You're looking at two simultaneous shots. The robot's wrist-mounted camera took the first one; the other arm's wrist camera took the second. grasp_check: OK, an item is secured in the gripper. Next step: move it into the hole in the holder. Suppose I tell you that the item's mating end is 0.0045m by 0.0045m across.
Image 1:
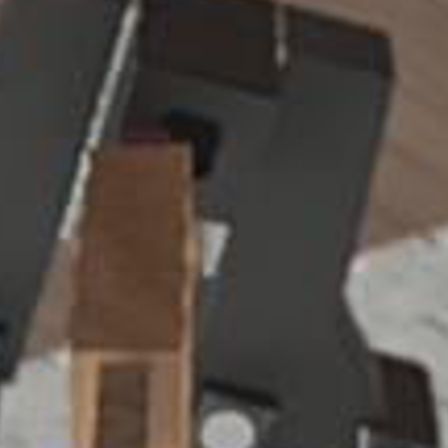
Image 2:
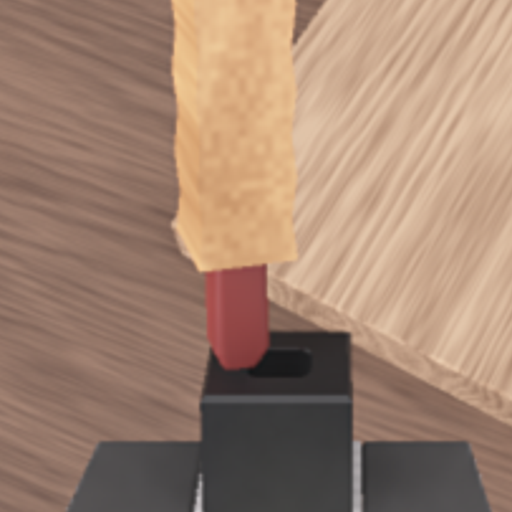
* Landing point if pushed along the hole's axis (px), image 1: x=143, y=143
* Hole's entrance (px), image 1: x=186, y=145
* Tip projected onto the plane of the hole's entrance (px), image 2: x=237, y=367
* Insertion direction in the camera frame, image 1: [0.00, -0.26, 0.97]
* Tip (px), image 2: x=237, y=360
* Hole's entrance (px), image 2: x=279, y=362
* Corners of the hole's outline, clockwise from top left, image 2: x=250, y=347, x=310, y=347, x=309, y=376, x=246, y=376
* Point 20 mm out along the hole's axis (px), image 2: x=276, y=133
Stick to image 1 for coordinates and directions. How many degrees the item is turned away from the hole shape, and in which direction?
17° counterclockwise
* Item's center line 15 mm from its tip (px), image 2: x=234, y=189
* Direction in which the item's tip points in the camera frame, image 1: [0.00, -0.26, 0.97]
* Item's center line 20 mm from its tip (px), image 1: x=136, y=260
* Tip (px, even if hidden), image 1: x=143, y=147
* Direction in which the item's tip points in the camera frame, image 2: [0.00, 0.97, 0.24]
